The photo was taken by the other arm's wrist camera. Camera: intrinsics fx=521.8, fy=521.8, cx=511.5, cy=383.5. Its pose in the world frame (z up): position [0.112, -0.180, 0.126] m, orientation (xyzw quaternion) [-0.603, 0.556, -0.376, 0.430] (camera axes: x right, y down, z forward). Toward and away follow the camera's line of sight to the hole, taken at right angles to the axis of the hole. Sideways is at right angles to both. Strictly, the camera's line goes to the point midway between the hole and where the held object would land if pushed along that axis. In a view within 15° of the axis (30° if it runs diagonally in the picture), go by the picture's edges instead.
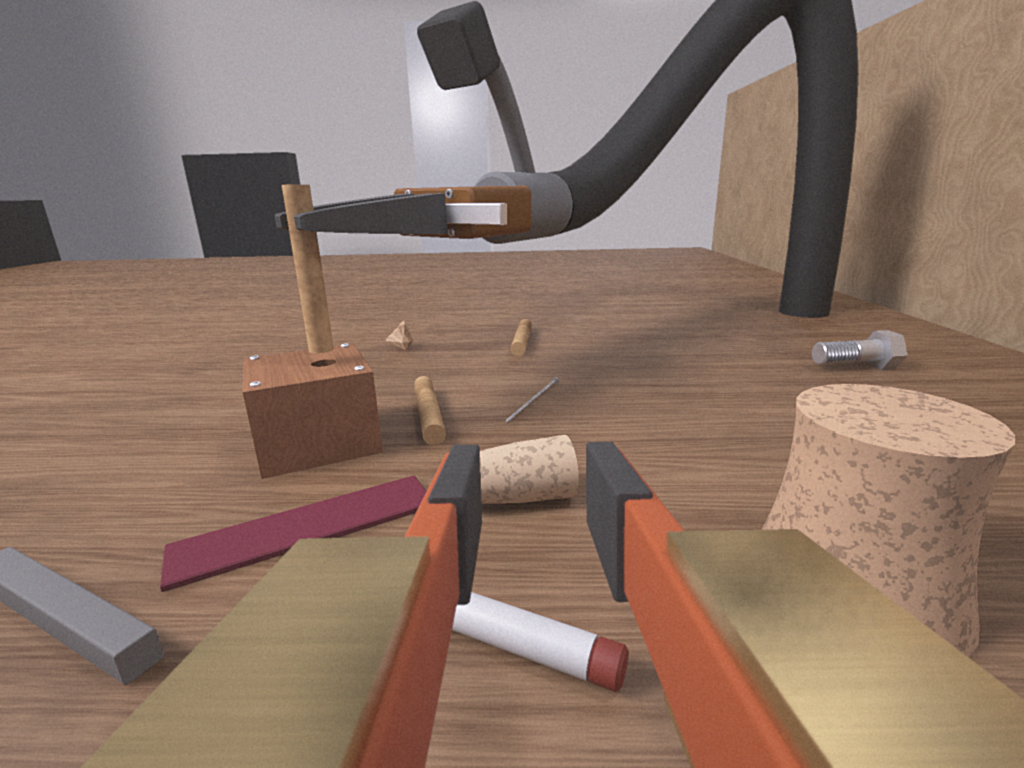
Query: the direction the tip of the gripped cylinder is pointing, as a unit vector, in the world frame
[0.00, 0.00, -1.00]
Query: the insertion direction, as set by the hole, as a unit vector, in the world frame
[0.00, 0.00, -1.00]
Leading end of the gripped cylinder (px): (321, 349)
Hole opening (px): (323, 362)
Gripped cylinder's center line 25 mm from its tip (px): (314, 301)
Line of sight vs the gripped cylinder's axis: 75°
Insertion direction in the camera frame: [0.02, 0.94, 0.35]
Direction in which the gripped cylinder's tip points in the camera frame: [0.02, 0.94, 0.35]
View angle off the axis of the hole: 74°
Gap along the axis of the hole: 7.0 mm
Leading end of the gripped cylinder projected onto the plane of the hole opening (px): (323, 362)
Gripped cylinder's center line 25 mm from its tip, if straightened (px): (313, 301)
